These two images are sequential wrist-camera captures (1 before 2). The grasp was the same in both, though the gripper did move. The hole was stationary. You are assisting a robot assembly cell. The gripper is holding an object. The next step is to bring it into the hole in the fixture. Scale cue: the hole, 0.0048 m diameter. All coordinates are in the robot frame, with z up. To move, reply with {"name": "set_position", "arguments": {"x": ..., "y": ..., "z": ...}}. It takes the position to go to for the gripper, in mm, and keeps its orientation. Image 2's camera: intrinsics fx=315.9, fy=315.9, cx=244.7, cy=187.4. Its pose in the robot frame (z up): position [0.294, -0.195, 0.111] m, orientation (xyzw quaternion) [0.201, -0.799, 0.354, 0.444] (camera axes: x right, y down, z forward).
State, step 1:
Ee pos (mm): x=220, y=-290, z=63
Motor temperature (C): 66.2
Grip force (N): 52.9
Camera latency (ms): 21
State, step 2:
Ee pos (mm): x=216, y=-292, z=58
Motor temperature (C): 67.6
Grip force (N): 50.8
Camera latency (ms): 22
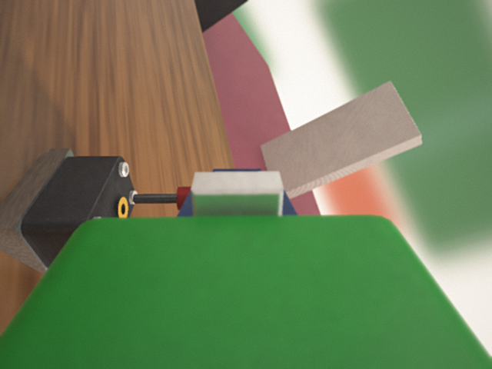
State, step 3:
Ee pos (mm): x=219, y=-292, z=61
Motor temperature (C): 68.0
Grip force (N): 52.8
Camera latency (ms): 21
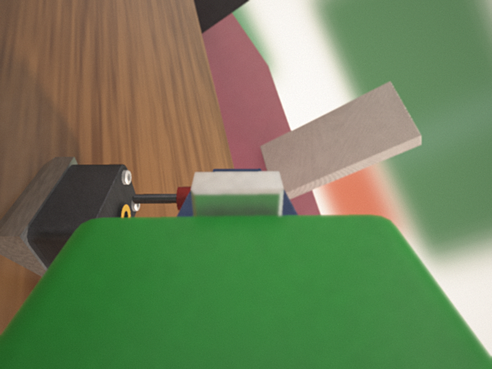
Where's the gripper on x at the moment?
219 mm
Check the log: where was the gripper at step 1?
x=220, y=-290, z=63
